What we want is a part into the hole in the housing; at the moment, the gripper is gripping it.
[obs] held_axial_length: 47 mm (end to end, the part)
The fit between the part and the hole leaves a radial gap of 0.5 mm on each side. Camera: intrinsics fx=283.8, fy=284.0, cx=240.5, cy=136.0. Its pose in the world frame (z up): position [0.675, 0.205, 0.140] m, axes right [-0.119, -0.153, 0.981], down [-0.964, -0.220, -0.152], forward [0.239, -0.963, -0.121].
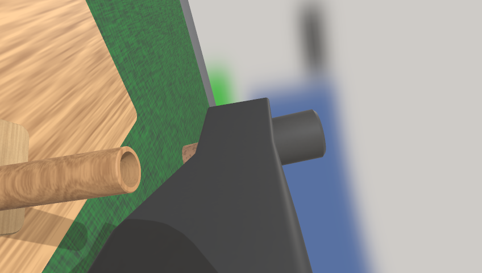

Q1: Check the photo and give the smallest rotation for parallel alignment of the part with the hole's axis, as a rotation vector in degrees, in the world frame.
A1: [-1, -4, 0]
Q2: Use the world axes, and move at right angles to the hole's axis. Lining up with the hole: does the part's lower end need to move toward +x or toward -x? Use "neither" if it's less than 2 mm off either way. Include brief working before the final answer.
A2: Move toward the bottom of the picture ≈ 0.0 mm, along [-0.98, -0.18, 0.00]
Move away from the viewer ≈ -1.6 mm, along [0.18, -0.98, 0.00]
x: 0.0 × -0.98 + -1.6 × 0.18 = -0.3 mm
Answer: neither
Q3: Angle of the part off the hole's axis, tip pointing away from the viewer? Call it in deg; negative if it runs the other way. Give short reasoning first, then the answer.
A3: If it were straight, the part would be seen about 72° from end-on
It's seen about 74° from end-on
Its rear end leans 74 - 72 = 2° away from the viewer, so its tip points toward the viewer
Answer: -2
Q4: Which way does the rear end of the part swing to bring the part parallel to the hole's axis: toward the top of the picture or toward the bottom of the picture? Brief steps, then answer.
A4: Tip at (187, 160)
30 mm back along its center line: (270, 143)
If it were straight, that would be at (271, 148)
The difference has a component of 5.6 px toward the top of the picture
At about 2.92 px/mm, that's 5.6 / 2.92 = 1.9 mm
Its rear end leans asin(1.9 / 30) = 4° that way, so its tip points toward the bottom of the picture
Answer: down
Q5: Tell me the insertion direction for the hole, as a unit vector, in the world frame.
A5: [0.00, 0.00, -1.00]
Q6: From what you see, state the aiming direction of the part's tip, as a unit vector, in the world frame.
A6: [-0.07, 0.02, -1.00]
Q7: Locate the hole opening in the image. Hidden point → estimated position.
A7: (130, 169)
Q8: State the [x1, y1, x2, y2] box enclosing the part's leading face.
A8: [182, 145, 192, 176]
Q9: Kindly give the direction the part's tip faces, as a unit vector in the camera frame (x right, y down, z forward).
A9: [-0.97, 0.21, 0.09]
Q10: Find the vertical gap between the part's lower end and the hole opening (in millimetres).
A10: 21.0 mm
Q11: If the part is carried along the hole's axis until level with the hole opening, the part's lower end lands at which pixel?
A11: (132, 169)
